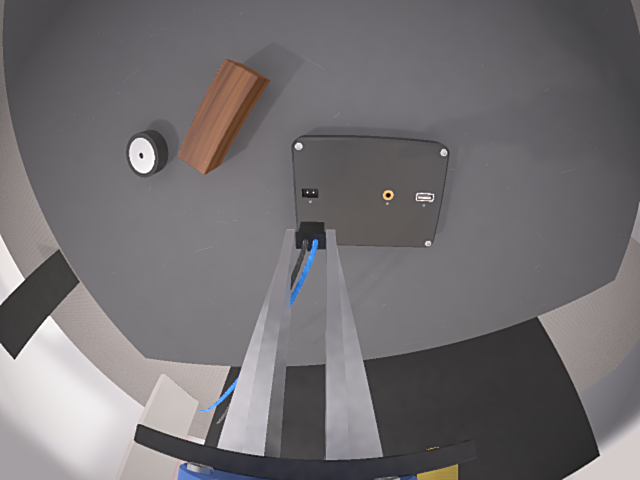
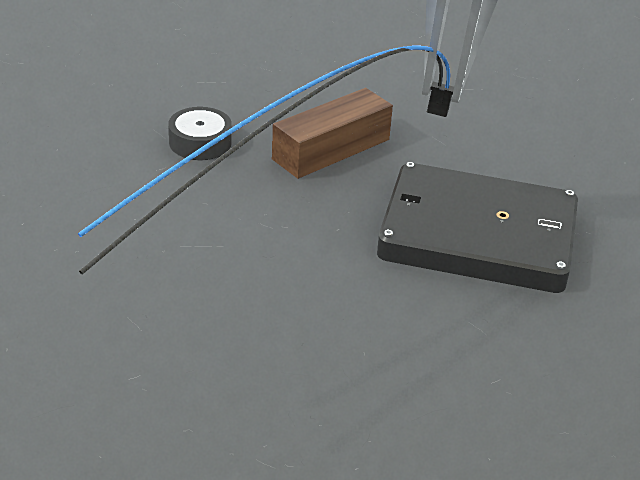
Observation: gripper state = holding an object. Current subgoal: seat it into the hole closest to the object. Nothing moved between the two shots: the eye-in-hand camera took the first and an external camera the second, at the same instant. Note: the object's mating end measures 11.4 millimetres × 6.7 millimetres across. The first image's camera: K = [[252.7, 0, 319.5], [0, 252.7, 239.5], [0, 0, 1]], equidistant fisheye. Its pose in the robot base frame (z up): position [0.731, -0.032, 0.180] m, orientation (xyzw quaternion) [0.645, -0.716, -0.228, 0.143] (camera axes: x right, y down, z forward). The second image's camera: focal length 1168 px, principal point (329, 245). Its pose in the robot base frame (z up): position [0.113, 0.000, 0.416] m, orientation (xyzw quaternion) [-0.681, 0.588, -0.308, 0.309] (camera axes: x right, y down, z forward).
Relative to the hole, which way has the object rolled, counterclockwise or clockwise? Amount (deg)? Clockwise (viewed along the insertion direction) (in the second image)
clockwise, 2°

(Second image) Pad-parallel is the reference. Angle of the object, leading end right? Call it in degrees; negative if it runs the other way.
0

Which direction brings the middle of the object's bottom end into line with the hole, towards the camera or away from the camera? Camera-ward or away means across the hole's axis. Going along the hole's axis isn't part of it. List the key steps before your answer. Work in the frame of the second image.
The second image: leading end at (437, 112), hole at (410, 198)
The first image: leading end at (312, 227), hole at (310, 193)
Let g be the gap along the axis, d the offset away from the second image's camera, and s the offset to the right in the second image
s ≈ 8.9 mm
In the second image it looks 49.2 mm out along the axis: 0.81 g + 0.58 d = 49.2
In the first image it looks 15.3 mm out along the axis: 0.37 g - 0.84 d - 0.41 s = 15.3
Solving: g = 58.5 mm, d = 3.2 mm
=> towards

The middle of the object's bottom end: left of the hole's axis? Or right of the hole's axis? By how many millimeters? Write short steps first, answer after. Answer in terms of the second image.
Leading end at (437, 112), hole at (410, 198)
Gap along the axis ≈ 58.4 mm
Pushed straight in, it lands at (426, 197)
Its miss has a component of 15.2 px right
Scale that way ≈ 1.7 px/mm
Offset = 15.2 / 1.7 = 8.9 mm
=> right, 8.9 mm

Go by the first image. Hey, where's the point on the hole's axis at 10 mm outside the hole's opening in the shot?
(308, 198)

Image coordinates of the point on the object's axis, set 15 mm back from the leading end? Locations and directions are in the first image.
(310, 240)

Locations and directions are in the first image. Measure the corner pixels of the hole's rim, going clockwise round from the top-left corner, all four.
(301, 188), (318, 188), (318, 197), (302, 197)

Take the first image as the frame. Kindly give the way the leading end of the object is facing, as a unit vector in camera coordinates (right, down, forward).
[0.02, -0.40, 0.92]

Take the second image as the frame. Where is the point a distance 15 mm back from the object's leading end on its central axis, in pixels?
(442, 88)

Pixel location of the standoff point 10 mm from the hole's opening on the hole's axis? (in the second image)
(412, 184)

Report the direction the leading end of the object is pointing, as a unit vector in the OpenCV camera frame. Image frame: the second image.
[-0.16, 0.84, 0.53]

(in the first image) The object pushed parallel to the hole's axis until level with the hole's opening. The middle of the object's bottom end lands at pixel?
(322, 188)
